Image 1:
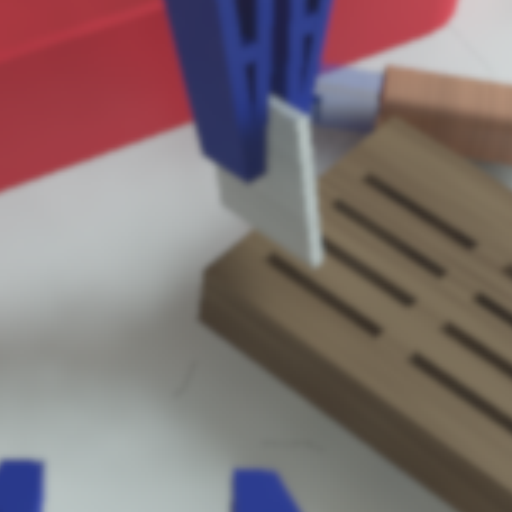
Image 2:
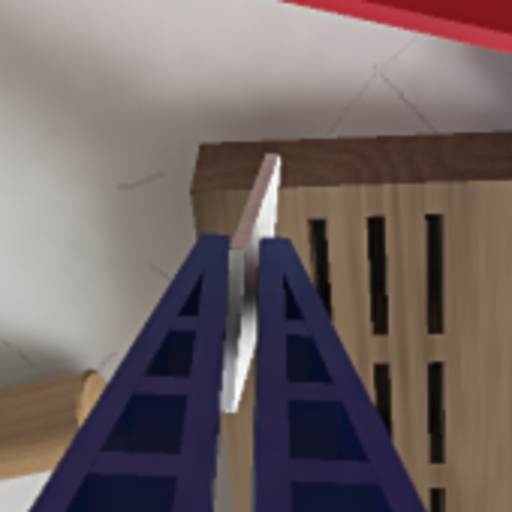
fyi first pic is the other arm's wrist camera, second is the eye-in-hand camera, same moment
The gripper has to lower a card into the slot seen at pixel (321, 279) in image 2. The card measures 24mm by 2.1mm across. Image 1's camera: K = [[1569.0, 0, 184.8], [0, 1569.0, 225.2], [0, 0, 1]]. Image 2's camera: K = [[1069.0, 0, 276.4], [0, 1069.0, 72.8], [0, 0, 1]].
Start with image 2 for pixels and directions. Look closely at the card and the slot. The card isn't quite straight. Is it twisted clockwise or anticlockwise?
clockwise
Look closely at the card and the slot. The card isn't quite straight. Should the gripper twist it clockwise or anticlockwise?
anticlockwise
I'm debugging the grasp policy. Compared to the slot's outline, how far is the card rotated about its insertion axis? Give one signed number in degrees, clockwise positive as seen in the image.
7.6°
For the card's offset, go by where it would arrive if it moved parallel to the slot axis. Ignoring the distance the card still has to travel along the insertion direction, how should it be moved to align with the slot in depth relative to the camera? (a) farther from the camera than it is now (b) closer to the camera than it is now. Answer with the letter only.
a
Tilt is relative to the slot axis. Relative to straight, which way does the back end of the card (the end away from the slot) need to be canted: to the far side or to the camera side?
Far side
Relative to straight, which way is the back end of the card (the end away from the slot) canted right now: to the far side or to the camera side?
Camera side
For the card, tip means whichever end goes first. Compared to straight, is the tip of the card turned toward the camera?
No
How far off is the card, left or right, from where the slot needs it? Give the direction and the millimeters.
9.0 mm left
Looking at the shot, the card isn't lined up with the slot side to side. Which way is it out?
Left
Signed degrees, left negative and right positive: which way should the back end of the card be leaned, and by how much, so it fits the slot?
+5.4°
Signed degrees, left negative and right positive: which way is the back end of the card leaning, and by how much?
-5.4°
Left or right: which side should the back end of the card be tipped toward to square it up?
Right
